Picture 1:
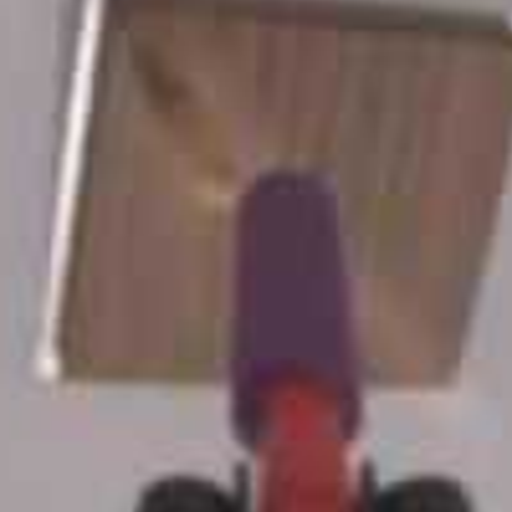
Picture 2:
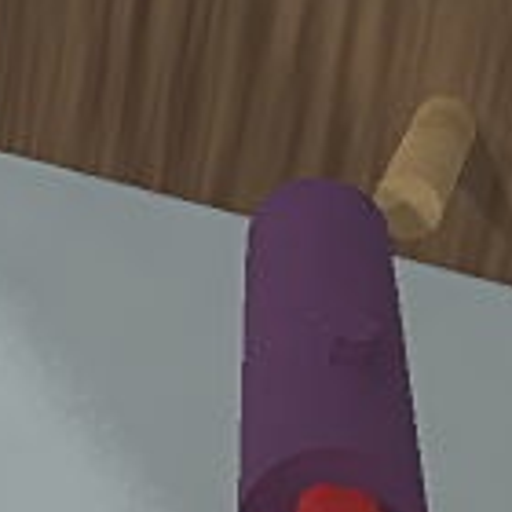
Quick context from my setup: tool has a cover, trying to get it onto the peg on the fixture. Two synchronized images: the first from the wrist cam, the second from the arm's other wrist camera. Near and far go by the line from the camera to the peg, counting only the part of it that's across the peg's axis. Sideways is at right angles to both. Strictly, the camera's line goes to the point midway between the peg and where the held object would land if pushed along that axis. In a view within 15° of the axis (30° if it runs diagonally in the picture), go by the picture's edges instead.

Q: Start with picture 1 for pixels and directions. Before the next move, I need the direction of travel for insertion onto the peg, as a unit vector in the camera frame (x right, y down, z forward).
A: [-0.24, -0.27, 0.93]

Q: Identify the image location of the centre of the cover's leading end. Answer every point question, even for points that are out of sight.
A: (287, 215)

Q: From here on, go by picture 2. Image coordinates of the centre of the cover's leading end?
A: (318, 242)

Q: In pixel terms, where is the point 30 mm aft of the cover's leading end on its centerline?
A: (328, 435)

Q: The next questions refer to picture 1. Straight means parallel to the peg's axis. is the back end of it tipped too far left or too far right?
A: left

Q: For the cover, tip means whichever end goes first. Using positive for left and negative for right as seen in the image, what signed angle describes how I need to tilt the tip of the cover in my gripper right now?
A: 12°

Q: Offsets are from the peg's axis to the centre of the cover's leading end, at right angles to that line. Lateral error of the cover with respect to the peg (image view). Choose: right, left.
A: Right

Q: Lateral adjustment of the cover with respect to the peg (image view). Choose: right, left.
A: Left

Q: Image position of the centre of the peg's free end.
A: (220, 184)

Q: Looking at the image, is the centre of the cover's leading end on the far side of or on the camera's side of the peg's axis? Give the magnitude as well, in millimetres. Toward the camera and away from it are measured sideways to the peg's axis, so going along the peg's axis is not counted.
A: Far side, 2.7 mm

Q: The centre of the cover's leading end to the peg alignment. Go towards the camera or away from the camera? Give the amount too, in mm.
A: Towards, 2.7 mm

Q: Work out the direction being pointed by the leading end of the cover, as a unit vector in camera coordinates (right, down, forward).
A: [0.00, -0.27, 0.96]

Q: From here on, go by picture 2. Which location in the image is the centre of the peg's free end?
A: (406, 207)

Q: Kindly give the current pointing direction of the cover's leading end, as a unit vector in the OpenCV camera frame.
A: [0.00, -0.27, 0.96]

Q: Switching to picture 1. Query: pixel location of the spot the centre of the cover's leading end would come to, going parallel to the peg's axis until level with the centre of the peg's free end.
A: (266, 181)

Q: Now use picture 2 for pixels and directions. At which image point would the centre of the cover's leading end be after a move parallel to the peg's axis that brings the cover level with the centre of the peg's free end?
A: (342, 199)

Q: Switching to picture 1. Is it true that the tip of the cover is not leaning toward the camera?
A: Yes

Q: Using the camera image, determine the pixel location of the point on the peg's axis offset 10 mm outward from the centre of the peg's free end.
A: (240, 221)

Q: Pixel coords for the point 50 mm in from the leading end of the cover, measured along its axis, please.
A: (299, 472)

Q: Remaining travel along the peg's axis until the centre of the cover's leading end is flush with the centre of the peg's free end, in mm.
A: 9.3 mm

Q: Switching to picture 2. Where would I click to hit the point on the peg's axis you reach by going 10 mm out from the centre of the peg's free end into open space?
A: (384, 255)
